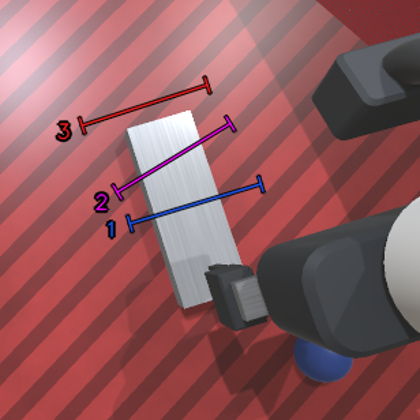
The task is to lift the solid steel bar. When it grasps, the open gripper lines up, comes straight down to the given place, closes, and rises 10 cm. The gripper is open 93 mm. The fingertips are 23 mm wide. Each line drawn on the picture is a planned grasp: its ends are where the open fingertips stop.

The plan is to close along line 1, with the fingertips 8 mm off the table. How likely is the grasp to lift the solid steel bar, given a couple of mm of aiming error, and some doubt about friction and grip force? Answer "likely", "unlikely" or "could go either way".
likely
